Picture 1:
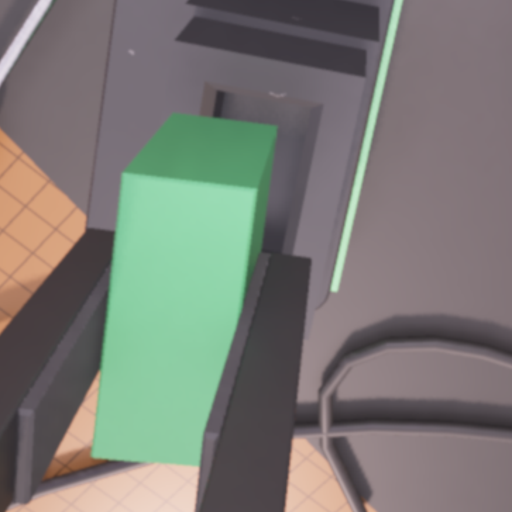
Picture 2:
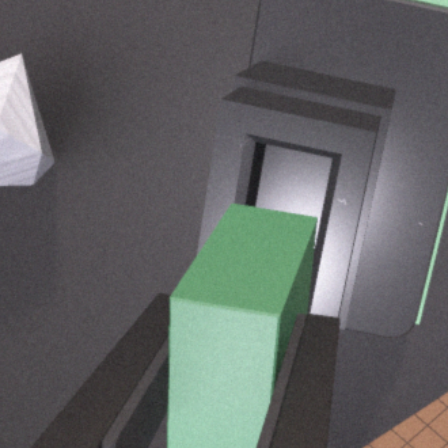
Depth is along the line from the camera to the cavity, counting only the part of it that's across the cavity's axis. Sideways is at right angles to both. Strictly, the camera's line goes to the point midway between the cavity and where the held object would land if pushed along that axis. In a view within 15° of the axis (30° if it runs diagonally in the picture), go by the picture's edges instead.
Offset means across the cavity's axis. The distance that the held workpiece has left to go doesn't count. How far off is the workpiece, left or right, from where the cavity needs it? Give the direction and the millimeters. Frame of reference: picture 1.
3 mm left

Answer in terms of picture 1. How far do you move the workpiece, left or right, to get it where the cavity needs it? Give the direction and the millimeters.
3 mm right

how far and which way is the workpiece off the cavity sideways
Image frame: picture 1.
3 mm left

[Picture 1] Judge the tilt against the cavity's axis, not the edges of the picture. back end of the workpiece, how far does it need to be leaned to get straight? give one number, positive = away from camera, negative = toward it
+8.0°

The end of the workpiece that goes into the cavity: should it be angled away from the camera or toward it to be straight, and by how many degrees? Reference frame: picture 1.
Toward the camera, 8.0°

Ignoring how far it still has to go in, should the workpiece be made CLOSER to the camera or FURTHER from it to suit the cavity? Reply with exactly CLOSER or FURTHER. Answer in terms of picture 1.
FURTHER

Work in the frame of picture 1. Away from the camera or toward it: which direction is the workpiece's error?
Toward the camera.

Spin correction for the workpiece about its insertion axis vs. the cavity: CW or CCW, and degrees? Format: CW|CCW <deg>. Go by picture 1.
CW 3.4

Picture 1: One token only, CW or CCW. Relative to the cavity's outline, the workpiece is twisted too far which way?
CCW

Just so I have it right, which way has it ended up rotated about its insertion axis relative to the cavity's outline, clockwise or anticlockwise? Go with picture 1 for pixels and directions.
Anticlockwise
